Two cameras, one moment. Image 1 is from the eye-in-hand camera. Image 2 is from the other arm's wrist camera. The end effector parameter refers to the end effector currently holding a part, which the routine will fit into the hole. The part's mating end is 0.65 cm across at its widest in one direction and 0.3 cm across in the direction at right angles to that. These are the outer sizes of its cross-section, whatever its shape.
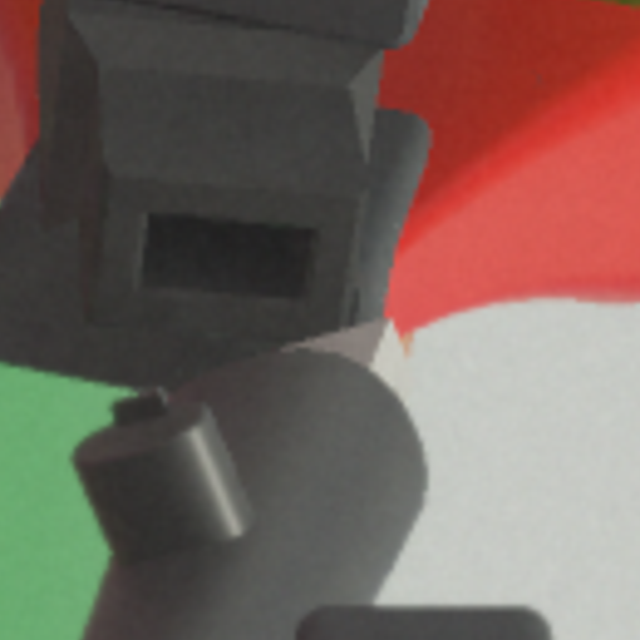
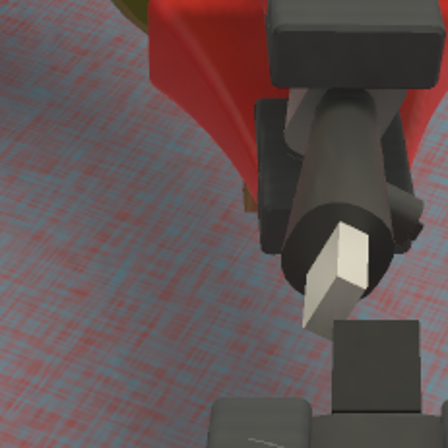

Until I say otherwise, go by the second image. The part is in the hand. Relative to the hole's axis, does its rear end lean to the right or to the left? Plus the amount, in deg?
1 deg right
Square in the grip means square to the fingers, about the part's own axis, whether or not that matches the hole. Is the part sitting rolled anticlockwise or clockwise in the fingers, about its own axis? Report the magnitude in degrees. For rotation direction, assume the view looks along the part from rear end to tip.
23 deg anticlockwise
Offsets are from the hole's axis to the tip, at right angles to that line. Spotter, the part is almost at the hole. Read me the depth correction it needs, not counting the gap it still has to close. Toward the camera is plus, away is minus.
-5 mm
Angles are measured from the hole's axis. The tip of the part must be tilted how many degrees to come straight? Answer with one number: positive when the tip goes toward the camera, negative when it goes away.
-15°
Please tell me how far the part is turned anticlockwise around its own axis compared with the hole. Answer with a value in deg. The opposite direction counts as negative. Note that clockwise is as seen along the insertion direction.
+29
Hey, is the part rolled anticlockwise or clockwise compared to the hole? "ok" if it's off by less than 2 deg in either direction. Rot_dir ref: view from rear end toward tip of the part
Anticlockwise
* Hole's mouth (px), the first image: (225, 260)
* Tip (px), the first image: (331, 367)
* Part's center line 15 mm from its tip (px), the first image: (260, 533)
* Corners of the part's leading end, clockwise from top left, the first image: (246, 356), (391, 314), (417, 378), (271, 419)
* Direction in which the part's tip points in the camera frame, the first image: [0.26, -0.46, 0.85]
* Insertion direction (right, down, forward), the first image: [0.00, -0.51, 0.86]
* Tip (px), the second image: (334, 309)
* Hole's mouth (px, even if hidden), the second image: (376, 358)
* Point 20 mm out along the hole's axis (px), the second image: (376, 204)
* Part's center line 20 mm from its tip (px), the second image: (340, 200)
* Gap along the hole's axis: 2 mm
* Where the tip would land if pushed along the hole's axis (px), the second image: (334, 322)
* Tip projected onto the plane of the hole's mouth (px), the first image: (328, 349)
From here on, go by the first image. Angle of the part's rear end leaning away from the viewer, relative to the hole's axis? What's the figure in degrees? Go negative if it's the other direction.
-4
